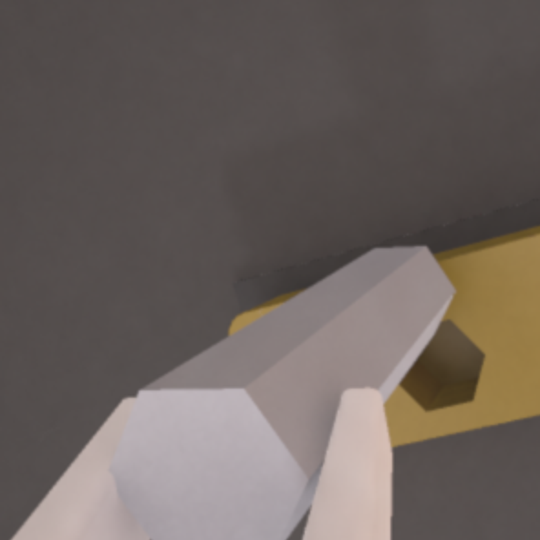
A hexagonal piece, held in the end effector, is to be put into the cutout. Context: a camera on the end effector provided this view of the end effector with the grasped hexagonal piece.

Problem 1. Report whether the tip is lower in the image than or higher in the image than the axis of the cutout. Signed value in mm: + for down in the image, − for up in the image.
-20.7
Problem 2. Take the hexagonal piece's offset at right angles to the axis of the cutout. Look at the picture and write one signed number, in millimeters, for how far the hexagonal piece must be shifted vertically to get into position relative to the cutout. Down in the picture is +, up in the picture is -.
+20.7 mm
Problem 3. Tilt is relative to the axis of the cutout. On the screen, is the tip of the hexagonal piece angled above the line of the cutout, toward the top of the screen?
Yes
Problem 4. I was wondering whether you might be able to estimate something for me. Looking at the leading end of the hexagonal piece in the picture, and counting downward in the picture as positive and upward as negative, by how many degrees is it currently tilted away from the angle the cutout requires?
-2°
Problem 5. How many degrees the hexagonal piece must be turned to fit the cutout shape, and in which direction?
12° counterclockwise
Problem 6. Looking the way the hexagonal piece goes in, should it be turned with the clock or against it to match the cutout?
Against it
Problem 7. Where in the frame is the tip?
(404, 292)
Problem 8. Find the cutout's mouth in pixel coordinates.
(437, 366)
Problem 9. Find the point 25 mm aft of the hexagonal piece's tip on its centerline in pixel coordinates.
(377, 317)
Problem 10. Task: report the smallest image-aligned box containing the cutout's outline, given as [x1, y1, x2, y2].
[392, 320, 483, 410]
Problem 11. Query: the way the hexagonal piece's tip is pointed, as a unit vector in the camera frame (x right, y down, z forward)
[0.14, -0.23, 0.96]
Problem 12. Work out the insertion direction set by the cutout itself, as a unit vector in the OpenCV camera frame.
[0.15, -0.19, 0.97]
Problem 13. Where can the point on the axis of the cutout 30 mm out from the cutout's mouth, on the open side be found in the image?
(410, 402)
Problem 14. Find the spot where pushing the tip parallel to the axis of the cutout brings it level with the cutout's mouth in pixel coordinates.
(411, 286)
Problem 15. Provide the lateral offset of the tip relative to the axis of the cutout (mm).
21.7
